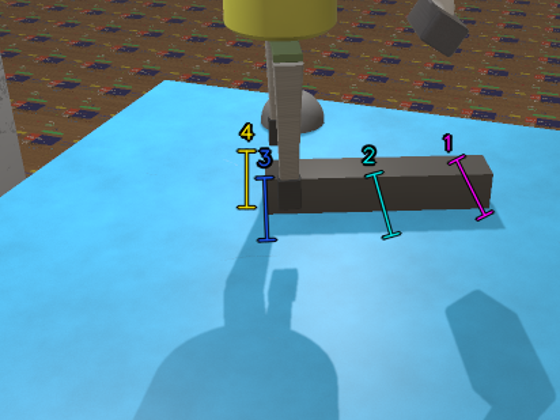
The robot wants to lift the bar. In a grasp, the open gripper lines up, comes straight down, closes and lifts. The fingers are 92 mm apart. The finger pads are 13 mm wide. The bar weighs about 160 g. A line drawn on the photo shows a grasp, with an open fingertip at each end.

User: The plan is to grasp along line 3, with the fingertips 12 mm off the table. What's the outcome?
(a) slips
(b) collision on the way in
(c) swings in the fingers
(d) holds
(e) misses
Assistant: d
